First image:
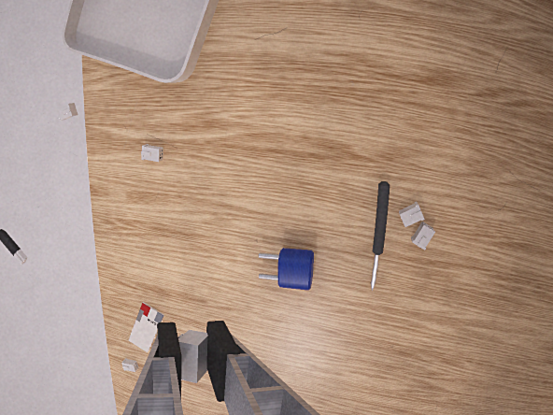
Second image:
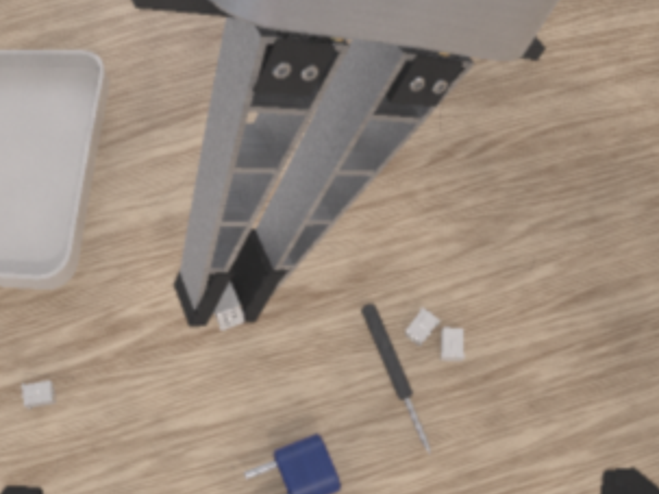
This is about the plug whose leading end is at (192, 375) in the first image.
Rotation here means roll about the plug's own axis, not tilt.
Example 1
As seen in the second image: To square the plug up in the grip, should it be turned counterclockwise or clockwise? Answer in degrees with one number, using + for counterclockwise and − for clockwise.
-30
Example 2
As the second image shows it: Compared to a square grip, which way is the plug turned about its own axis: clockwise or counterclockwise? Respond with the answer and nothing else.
counterclockwise
